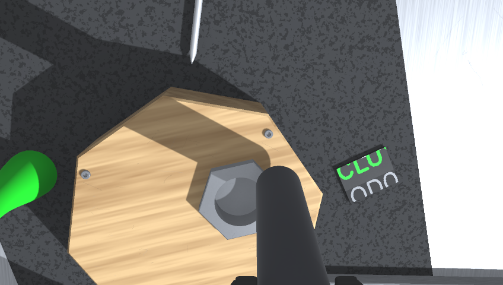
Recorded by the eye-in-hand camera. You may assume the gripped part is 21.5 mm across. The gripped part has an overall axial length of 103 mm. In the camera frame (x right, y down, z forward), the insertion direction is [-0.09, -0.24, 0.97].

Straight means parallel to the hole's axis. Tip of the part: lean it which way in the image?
Left
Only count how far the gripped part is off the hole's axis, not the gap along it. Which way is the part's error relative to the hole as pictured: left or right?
Right
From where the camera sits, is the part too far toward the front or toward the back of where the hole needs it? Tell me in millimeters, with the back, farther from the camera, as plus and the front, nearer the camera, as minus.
-4 mm
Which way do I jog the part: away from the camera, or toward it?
away
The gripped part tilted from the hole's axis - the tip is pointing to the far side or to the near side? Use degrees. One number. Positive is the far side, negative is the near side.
-0.8
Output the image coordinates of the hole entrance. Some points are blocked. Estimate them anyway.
(240, 202)
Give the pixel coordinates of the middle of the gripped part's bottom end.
(278, 187)
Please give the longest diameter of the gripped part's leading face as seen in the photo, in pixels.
45 px
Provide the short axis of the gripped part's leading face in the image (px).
42 px
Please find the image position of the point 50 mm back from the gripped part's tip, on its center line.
(286, 238)
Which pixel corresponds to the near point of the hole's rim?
(233, 178)
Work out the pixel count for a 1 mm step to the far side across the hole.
1.9
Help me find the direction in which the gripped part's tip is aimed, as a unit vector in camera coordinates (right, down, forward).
[0.00, -0.27, 0.96]
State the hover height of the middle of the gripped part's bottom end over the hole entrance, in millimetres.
5 mm
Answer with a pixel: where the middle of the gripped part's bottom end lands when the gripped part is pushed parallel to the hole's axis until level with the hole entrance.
(276, 183)
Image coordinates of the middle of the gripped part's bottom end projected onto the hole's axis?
(241, 206)
